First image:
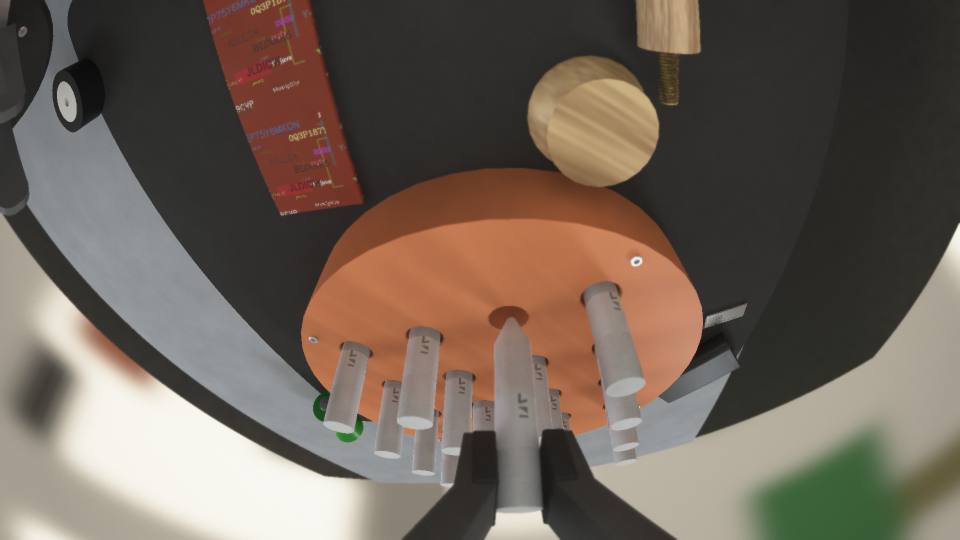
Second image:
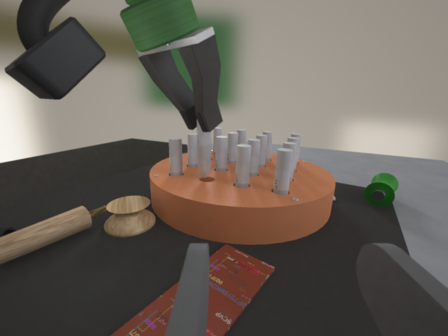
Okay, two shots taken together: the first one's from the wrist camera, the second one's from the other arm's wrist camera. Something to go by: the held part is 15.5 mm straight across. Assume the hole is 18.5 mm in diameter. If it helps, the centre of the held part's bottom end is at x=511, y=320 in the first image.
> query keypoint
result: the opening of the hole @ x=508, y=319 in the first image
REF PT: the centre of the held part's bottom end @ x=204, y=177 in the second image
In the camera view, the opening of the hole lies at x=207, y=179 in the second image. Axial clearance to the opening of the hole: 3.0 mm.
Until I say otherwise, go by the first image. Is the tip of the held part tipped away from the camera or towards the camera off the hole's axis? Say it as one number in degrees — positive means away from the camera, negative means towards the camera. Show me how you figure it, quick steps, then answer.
If it were straight, the held part would be seen about 52° from end-on
It's seen about 50° from end-on
Its tail end leans 52 - 50 = 2° towards the camera, so its tip points away from the camera
Final answer: 2
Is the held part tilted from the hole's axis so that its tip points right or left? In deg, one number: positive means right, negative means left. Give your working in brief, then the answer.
Tip at x=511, y=320
50 mm back along its center line: x=516, y=424
If it were straight, that would be at x=517, y=425
The difference has a component of 1.3 px left
At about 2.75 px/mm, that's 1.3 / 2.75 = 0.5 mm
Its tail end leans asin(0.5 / 50) = 1° that way, so its tip points right
Final answer: 1
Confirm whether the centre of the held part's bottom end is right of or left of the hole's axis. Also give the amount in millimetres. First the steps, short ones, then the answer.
Tip at x=511, y=320, hole at x=508, y=319
Gap along the axis ≈ 3.0 mm
Pushed straight in, it lands at x=510, y=314
Its miss has a component of 2.7 px right
Scale that way ≈ 2.19 px/mm
Offset = 2.7 / 2.19 = 1.2 mm
Final answer: Right, 1.2 mm
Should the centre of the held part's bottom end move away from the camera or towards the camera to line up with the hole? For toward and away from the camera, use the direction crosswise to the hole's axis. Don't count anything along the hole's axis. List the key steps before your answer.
The first image: tip at x=511, y=320, hole at x=508, y=319
The second image: tip at x=204, y=177, hole at x=207, y=179
Let g be the gap along the axis, d the offset away from the first image's camera, and s the offset to the right in the first image
s ≈ 1.2 mm
In the first image it looks 0.2 mm out along the axis: 0.79 g + 0.62 d = 0.2
In the second image it looks -3.2 mm across the axis (right is positive): 0.65 d - 0.76 s = -3.2
Solving: g = 3.0 mm, d = -3.5 mm
Final answer: Away
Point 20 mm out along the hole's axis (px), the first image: x=510, y=356
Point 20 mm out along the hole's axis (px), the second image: x=207, y=163
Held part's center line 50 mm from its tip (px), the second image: x=204, y=135
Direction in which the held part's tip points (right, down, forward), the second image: [-0.02, 0.95, 0.32]
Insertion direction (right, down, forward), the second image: [-0.03, 0.96, 0.29]
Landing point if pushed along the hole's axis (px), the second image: x=204, y=179
